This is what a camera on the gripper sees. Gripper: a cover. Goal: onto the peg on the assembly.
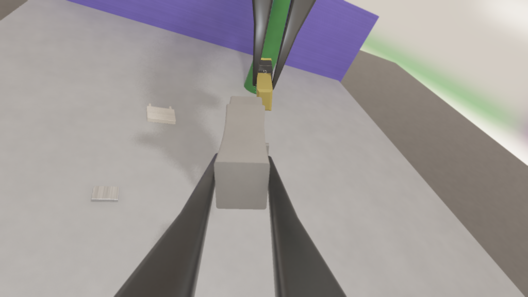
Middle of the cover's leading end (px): (245, 114)

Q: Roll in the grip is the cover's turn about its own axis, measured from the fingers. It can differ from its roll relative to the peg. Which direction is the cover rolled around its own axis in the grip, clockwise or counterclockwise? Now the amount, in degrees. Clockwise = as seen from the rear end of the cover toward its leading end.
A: Counterclockwise, 2 deg
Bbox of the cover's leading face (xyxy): [230, 95, 262, 132]

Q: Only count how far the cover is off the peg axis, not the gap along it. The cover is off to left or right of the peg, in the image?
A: Left

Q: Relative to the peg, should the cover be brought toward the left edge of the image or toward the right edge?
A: It should be brought toward the right edge.
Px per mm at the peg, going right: 1.1
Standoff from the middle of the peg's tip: 23.4 mm
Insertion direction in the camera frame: [-0.02, -0.55, 0.83]
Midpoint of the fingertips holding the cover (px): (243, 156)

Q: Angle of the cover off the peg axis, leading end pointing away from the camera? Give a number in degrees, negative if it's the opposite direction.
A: 1
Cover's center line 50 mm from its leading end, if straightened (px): (243, 148)
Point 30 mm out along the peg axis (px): (265, 116)
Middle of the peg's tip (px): (264, 101)
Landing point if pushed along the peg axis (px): (246, 102)
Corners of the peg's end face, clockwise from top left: (259, 92), (270, 92), (269, 109), (258, 109)
